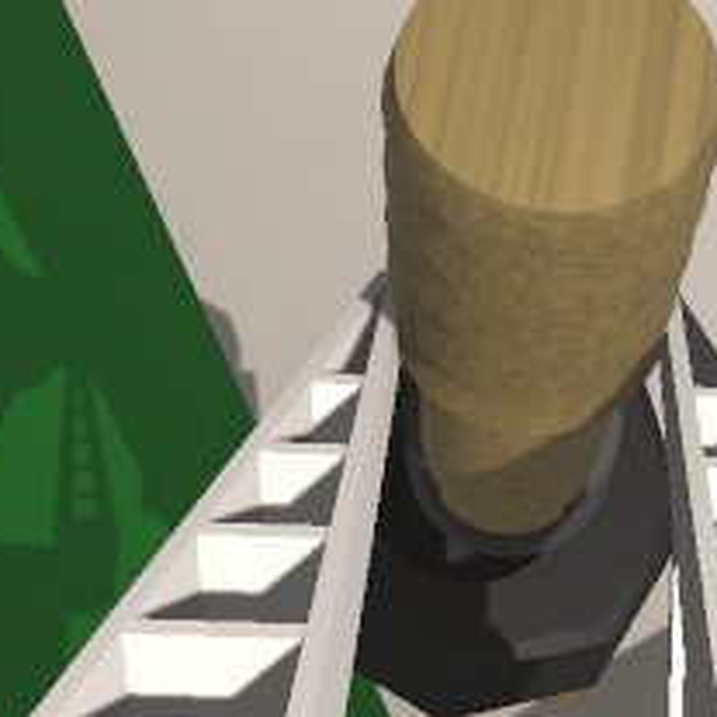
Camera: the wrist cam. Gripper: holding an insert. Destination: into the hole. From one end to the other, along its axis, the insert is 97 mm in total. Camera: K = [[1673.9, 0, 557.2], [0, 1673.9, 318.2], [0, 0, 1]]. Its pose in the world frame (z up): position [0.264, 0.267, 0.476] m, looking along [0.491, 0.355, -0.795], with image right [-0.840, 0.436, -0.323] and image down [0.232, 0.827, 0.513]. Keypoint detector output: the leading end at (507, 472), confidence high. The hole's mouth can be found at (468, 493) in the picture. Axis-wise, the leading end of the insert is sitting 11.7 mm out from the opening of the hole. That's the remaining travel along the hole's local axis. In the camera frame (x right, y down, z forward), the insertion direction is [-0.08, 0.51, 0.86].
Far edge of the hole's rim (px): (477, 408)
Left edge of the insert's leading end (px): (425, 464)
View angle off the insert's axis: 22 deg
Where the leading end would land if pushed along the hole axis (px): (503, 506)
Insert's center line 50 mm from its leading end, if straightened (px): (529, 285)
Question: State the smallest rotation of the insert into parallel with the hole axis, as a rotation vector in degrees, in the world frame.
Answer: [3, -2, 1]
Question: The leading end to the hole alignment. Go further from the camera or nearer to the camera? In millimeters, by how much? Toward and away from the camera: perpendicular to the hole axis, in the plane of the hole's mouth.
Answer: Further, 1.6 mm
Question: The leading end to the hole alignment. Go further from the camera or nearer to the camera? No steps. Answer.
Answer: Further
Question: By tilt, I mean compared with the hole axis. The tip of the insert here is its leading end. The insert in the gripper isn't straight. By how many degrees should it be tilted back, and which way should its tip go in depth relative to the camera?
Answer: 4°, tip toward the camera
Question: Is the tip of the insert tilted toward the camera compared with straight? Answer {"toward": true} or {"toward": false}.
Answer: {"toward": false}
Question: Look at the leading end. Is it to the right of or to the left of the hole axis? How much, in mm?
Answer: Right, 5.3 mm
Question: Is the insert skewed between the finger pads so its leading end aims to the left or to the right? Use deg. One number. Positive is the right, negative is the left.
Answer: -3
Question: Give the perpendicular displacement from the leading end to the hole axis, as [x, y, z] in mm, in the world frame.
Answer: [4.2, -3.6, 0.2]
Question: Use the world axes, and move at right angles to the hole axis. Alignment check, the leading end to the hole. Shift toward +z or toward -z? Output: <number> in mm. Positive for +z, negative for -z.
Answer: 0.2
